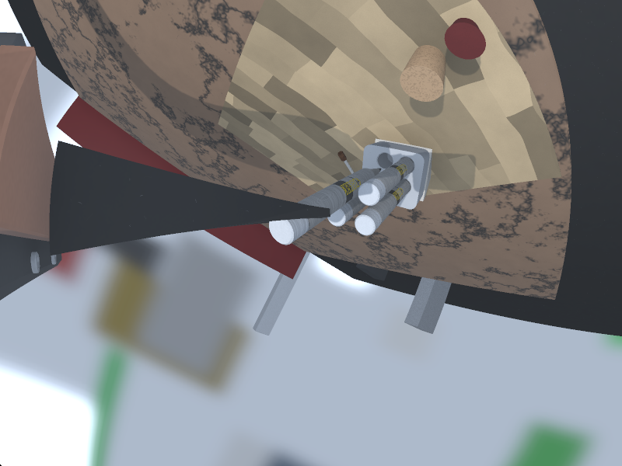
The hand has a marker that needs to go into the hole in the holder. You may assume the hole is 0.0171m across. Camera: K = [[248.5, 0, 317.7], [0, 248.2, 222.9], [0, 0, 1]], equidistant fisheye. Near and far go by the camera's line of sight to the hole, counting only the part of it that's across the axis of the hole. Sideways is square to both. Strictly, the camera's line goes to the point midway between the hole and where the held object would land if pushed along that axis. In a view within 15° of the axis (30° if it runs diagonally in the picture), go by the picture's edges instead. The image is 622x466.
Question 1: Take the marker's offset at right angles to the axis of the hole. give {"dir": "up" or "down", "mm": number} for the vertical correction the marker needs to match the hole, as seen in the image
{"dir": "up", "mm": 4.7}
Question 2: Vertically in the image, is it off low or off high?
Low
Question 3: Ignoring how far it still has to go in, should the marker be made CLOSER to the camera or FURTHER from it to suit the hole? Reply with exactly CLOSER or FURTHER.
FURTHER
